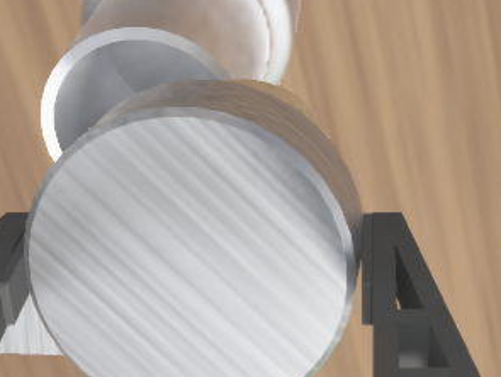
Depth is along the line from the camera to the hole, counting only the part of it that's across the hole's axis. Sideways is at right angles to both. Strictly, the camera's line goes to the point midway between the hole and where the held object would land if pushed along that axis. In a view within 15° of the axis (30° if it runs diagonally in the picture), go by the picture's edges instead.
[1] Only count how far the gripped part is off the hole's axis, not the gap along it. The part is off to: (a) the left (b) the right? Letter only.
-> b
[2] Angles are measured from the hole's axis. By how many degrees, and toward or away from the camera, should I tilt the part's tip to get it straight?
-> 6 degrees, toward the camera.
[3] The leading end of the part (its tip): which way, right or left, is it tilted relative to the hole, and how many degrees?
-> Right, 6°
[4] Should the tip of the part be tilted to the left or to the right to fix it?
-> The tip should be tilted to the left.
